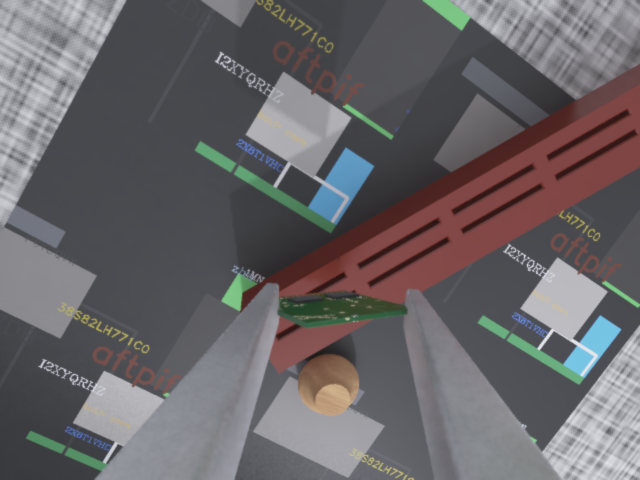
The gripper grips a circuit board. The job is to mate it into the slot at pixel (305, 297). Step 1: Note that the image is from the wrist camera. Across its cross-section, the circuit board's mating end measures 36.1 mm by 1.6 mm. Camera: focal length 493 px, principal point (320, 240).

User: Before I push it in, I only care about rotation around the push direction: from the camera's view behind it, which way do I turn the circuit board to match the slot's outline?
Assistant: Counterclockwise

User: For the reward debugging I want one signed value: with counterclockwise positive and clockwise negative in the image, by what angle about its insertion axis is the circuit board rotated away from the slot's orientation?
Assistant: -30°

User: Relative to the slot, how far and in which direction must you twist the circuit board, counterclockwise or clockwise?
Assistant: Twist it 30° counterclockwise.

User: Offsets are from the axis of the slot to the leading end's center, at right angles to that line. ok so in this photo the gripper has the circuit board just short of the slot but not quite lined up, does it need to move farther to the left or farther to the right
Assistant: farther to the right

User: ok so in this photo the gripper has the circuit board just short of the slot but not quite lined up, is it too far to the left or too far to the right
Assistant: too far to the left

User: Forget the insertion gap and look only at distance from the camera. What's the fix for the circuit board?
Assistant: Move it away from the camera.

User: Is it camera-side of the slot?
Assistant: Yes.

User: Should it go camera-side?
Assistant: No.

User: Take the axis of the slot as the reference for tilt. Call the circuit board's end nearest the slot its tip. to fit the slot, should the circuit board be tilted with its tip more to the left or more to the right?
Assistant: right

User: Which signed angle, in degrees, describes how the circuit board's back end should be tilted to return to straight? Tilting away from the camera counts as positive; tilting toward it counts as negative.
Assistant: +7°

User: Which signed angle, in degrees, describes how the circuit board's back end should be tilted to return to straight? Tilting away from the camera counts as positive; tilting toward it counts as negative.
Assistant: +7°

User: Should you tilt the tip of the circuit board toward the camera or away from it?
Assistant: toward
